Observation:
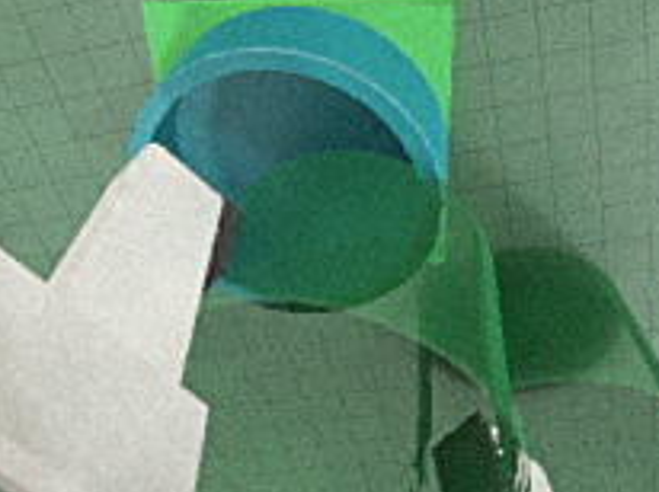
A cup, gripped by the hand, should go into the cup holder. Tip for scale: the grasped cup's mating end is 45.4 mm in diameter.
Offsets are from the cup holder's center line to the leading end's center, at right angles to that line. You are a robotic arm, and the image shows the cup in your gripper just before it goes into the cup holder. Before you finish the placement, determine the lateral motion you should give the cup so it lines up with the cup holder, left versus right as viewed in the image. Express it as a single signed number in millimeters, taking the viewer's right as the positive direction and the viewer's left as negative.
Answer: -16 mm
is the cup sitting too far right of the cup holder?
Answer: yes
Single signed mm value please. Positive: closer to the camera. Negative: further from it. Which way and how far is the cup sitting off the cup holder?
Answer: -8
